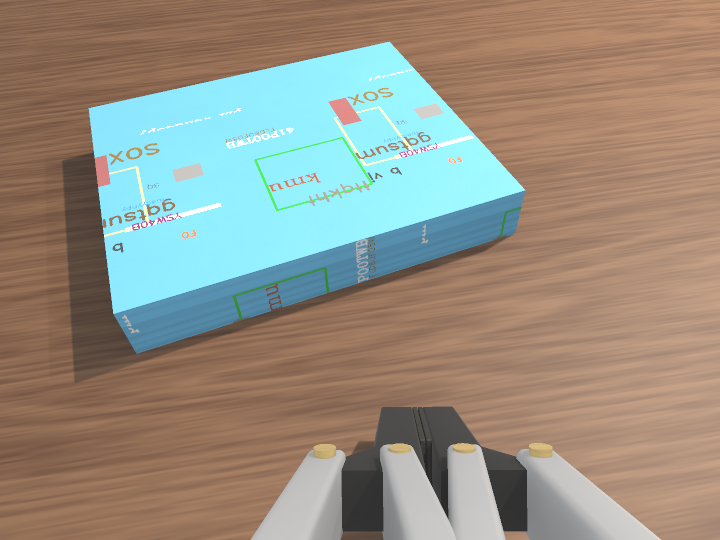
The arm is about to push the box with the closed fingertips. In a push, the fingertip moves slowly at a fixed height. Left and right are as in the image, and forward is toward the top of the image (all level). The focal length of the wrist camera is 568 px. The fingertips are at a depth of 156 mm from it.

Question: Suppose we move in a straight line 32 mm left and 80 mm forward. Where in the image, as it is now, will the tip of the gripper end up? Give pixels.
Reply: [315, 228]

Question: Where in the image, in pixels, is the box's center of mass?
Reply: [288, 166]

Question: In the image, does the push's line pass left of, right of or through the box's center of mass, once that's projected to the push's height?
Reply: Through it

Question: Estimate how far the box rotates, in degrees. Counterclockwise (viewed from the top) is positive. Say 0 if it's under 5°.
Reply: 0

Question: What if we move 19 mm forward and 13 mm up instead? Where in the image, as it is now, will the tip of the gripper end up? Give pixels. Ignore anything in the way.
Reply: [415, 343]

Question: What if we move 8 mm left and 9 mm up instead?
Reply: [389, 413]

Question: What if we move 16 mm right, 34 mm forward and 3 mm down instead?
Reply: [461, 330]
